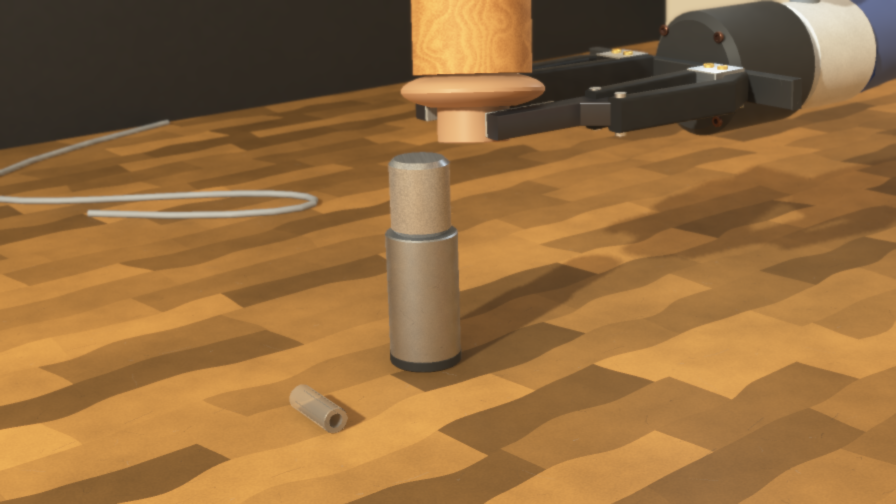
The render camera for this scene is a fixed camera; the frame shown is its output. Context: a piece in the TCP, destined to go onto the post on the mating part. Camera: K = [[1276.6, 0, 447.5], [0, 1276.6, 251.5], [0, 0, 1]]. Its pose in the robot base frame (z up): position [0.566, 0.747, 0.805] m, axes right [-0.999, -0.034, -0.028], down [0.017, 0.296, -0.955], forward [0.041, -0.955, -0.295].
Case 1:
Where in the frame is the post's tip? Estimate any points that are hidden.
(418, 157)
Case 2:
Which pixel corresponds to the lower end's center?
(473, 141)
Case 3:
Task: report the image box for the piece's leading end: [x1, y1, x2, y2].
[438, 139, 509, 143]
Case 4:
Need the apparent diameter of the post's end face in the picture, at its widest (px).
51
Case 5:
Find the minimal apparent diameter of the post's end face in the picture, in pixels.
11
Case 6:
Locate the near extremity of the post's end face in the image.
(418, 163)
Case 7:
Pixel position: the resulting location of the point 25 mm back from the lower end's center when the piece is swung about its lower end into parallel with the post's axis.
(472, 77)
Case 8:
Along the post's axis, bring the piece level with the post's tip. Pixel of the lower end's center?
(474, 152)
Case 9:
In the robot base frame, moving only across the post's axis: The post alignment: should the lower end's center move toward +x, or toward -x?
+x
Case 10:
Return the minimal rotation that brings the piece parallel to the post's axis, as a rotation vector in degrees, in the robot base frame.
[-10, 0, 0]
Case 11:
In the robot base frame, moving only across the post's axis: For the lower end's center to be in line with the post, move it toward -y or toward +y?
+y
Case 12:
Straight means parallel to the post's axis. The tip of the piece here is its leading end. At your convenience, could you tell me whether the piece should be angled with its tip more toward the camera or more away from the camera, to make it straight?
Away
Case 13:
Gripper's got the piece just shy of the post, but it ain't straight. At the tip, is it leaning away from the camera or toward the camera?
Toward
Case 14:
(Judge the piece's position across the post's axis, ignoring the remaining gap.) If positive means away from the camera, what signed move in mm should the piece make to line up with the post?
-6.1 mm
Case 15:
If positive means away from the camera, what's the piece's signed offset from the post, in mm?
+6.1 mm
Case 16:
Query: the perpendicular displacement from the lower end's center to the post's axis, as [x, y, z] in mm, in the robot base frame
[21.4, 7.0, 0.0]
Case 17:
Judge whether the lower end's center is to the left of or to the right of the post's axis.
right
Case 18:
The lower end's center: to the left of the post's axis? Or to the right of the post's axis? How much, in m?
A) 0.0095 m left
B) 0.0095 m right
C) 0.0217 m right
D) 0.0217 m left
C
